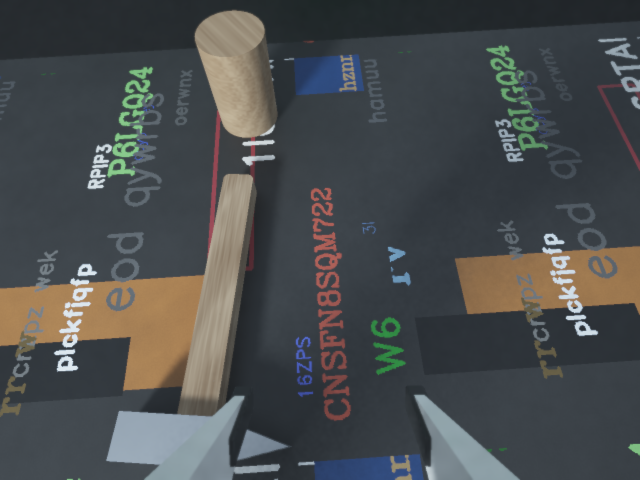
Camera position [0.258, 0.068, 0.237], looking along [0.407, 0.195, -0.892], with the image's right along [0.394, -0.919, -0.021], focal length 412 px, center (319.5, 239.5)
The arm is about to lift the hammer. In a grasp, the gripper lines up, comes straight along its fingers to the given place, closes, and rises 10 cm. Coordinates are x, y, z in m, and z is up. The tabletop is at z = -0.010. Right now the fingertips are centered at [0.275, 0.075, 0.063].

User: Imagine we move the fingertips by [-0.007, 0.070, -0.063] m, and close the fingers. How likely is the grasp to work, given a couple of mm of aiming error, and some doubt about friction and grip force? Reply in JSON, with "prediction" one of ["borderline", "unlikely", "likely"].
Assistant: {"prediction": "likely"}

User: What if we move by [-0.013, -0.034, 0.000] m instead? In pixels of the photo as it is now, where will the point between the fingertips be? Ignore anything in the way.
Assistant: [401, 470]

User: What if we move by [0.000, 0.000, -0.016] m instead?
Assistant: [329, 401]

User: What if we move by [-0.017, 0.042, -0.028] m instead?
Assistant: [230, 402]

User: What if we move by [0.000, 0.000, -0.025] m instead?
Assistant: [329, 403]
